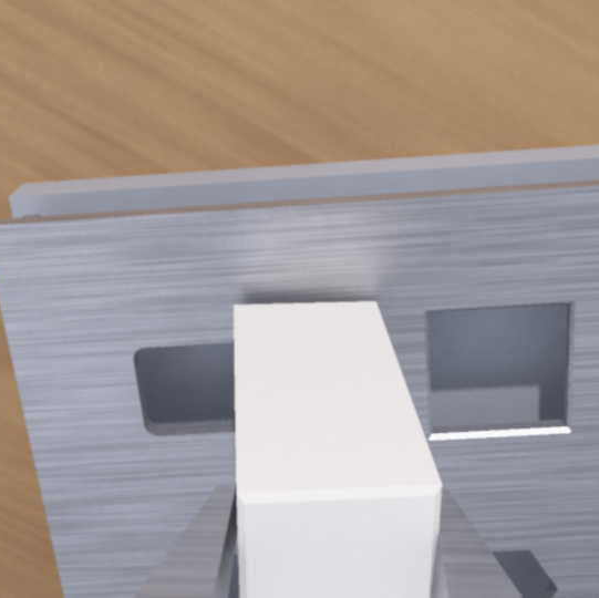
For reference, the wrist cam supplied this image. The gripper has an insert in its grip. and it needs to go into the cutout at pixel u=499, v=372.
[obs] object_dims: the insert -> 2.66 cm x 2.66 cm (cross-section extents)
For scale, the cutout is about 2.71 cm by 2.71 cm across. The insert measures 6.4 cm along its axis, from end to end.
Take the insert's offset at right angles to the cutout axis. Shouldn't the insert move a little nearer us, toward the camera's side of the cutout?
No
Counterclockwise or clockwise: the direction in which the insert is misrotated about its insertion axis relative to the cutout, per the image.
clockwise
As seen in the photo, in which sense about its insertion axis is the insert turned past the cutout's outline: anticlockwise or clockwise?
clockwise
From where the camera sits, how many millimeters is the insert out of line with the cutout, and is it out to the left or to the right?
37 mm, to the left
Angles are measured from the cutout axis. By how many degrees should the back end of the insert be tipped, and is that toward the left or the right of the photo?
6°, toward the left.
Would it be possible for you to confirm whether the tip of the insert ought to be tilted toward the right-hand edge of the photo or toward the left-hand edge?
It ought to be tilted toward the right-hand edge.
